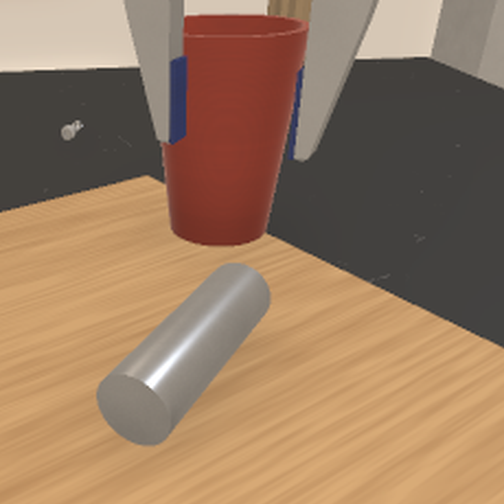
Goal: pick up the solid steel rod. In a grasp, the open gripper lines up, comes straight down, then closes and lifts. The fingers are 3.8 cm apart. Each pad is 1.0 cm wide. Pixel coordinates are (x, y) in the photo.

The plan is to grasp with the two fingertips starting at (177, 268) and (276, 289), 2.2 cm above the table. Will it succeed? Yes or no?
No
